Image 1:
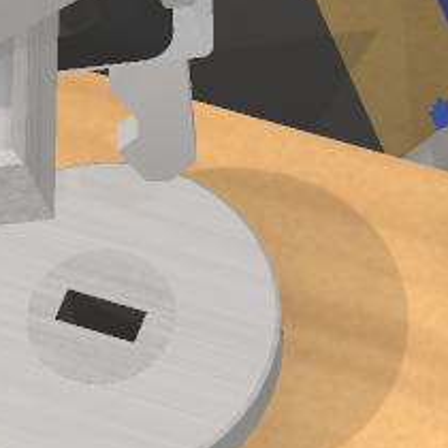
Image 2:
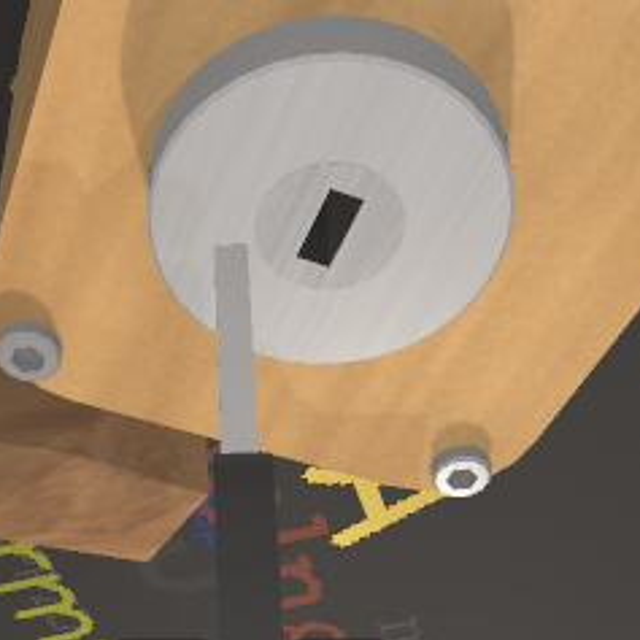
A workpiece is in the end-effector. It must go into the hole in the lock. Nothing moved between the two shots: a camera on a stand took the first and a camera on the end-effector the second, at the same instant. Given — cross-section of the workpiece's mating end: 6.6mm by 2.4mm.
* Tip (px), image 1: (158, 168)
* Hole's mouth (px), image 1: (100, 315)
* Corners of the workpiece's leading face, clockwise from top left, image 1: (146, 156), (170, 155), (170, 180), (146, 181)
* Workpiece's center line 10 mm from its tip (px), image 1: (150, 110)
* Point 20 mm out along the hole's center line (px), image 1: (76, 201)
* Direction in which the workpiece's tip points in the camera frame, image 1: [-0.01, 0.52, 0.86]
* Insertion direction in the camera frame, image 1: [0.00, 0.55, 0.84]
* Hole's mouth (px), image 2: (329, 228)
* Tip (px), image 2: (230, 256)
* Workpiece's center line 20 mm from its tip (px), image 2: (238, 449)
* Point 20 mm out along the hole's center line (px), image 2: (337, 402)
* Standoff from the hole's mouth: 10.4 mm
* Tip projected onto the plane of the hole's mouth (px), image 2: (231, 168)
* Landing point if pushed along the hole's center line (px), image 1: (167, 227)
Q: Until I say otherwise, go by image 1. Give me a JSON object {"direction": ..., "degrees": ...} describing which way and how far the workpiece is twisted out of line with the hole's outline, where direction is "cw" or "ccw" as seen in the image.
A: {"direction": "ccw", "degrees": 21}
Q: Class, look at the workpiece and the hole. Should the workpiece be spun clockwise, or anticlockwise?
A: clockwise
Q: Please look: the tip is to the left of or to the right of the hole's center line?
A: Right
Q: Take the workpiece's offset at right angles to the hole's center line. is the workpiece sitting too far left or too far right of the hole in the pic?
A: too far right
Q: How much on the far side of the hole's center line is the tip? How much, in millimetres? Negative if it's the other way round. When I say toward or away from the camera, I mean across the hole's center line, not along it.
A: 7.1
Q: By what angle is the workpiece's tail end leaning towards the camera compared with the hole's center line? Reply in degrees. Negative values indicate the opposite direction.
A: 2
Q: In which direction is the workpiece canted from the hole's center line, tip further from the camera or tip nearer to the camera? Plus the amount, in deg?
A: 2° further
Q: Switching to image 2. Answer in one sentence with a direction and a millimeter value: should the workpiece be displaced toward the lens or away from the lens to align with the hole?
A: It should be displaced 6.0 mm away from the lens.
